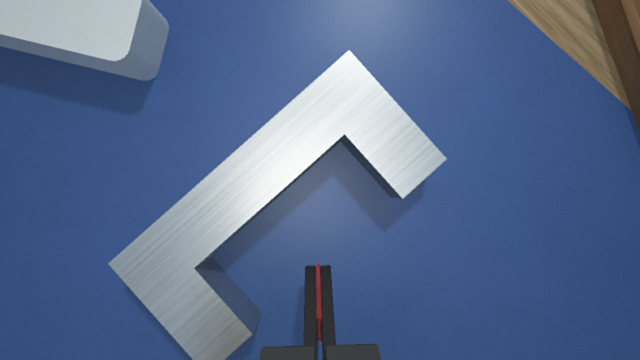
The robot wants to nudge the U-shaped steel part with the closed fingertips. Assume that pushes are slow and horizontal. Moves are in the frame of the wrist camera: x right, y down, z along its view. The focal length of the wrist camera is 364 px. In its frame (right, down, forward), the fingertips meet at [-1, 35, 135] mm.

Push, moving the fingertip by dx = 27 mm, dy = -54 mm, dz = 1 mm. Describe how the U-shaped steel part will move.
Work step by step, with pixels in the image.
The push goes from [318, 274] to [391, 130].
In the image, it goes mostly up.
The center of mass is at [270, 196].
The push's line passes right of the center of mass.
Pushing up, right of the center of mass, turns it counterclockwise.
Answer: It slides, and turns counterclockwise by about 10° (seen from above).
